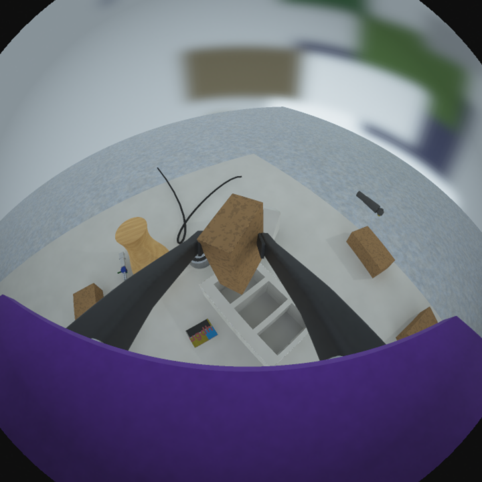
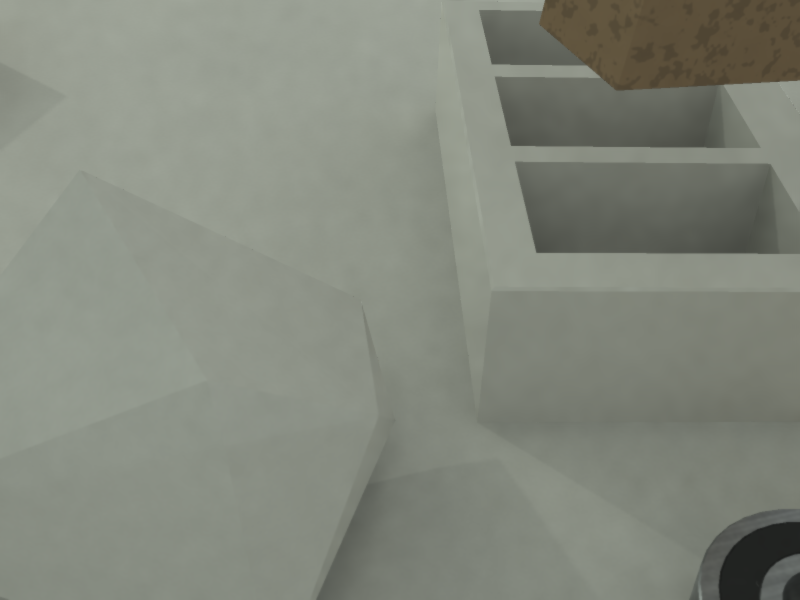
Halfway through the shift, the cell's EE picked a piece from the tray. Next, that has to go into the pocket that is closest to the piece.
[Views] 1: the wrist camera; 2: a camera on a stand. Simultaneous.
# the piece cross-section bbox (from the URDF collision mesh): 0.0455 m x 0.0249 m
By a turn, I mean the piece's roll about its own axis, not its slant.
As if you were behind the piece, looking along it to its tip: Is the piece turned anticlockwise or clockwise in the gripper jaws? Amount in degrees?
Clockwise, 28°
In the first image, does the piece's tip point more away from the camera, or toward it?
Away
